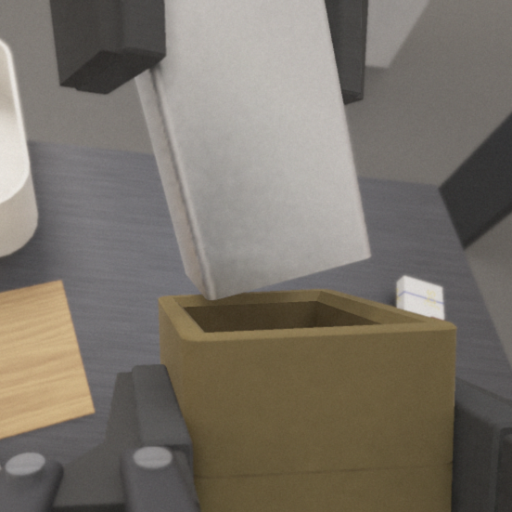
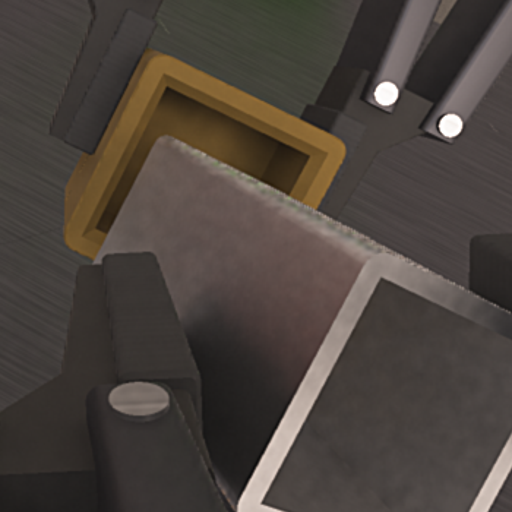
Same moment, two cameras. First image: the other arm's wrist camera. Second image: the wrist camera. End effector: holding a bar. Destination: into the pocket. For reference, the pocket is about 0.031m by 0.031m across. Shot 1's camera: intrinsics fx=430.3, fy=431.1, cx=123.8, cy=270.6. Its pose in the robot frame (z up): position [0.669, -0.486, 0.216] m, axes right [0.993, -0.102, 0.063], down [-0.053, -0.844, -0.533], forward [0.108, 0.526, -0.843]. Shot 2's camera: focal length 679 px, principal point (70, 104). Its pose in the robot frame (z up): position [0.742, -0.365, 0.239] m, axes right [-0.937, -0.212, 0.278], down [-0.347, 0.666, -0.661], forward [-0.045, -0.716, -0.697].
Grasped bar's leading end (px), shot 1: (264, 265)
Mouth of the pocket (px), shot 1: (274, 307)
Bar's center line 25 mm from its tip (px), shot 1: (236, 145)
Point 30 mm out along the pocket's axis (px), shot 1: (272, 148)
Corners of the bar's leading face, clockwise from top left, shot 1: (184, 272), (304, 238), (376, 255), (208, 301)
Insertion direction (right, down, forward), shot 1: [0.04, 0.99, 0.09]
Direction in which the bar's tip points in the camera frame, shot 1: [0.27, 0.95, 0.17]
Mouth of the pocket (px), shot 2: (204, 195)
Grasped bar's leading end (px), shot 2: (190, 239)
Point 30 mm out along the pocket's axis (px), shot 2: (244, 248)
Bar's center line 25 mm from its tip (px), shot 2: (261, 299)
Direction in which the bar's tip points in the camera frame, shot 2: [-0.24, -0.16, 0.96]
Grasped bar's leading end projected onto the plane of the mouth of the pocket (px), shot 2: (183, 226)
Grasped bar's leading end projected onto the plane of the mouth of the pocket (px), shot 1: (264, 301)
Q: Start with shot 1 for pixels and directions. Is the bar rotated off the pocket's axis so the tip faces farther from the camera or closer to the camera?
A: Farther
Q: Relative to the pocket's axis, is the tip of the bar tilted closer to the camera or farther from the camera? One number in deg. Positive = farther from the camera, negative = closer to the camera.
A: +8.5
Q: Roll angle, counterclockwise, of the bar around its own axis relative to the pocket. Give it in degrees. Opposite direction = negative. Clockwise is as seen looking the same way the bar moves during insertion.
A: -1.7
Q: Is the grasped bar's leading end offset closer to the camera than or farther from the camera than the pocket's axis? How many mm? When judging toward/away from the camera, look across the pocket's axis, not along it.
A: 7.0 mm farther
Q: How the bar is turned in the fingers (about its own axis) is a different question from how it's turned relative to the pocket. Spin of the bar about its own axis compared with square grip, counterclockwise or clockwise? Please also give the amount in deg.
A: 30.9° clockwise
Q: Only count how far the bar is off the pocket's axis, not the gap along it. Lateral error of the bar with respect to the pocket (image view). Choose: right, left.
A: Left
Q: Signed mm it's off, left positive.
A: 1.8 mm
